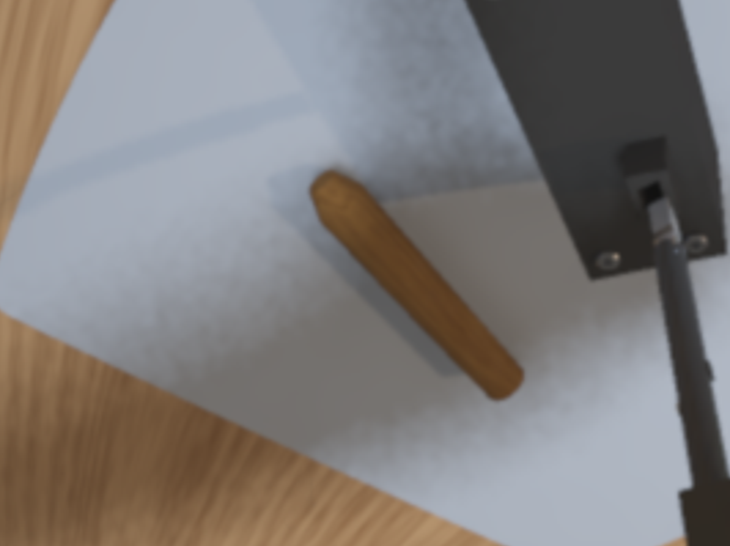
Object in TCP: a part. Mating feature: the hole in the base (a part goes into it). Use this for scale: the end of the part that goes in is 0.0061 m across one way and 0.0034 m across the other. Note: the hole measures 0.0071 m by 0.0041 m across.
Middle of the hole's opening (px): (652, 197)
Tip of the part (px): (661, 211)
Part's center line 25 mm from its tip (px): (682, 322)
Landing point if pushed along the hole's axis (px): (661, 189)
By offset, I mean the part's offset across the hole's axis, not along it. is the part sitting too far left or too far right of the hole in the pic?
too far right
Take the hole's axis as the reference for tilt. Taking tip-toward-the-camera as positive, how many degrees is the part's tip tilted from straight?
1.8 degrees
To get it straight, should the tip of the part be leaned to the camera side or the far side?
Lean it 1.8° to the far side.
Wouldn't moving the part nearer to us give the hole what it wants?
No
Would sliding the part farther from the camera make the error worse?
No
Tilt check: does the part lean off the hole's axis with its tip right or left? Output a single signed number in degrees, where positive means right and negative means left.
-6.2
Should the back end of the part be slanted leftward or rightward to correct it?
It should be slanted leftward.
